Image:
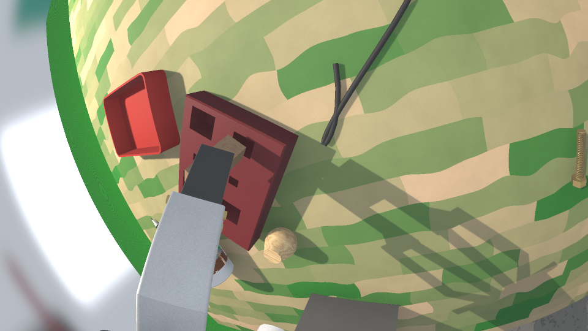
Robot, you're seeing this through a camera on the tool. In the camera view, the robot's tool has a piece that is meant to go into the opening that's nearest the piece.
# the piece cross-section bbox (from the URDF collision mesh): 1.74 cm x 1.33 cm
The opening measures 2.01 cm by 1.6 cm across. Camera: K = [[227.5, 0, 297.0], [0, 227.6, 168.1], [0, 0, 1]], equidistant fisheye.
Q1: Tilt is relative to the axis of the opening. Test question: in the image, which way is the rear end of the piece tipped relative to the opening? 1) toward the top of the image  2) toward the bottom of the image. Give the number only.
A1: 2

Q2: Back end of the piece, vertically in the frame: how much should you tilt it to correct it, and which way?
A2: 9°, up

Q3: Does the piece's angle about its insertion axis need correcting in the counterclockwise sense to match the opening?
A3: Yes.

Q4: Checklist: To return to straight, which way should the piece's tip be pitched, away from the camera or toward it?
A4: The tip should be pitched 10° away from the camera.

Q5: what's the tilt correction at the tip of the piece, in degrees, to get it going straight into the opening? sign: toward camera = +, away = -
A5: -10°

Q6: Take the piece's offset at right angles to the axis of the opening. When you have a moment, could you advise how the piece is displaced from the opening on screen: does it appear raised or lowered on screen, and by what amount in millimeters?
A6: Raised, 1.5 mm

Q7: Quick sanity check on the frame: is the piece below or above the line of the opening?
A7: Above
